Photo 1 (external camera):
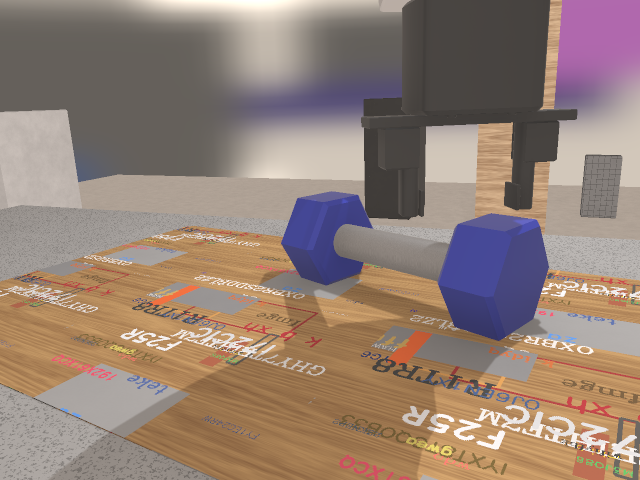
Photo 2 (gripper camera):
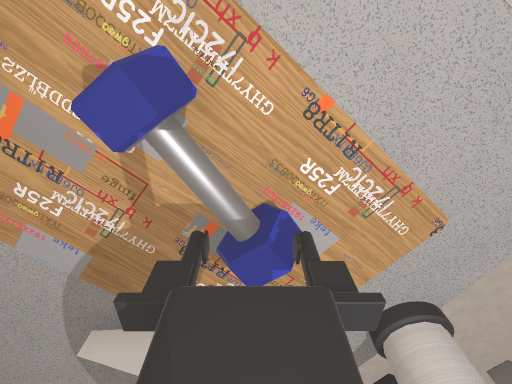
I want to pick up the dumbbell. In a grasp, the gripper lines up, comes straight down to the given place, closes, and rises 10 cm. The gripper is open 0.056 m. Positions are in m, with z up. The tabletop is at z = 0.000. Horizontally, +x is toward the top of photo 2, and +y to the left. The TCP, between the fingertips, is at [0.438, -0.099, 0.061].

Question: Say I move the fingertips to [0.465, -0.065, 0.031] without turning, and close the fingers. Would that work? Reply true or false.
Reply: false

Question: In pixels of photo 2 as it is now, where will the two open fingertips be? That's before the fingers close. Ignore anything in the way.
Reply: [166, 183] and [243, 183]
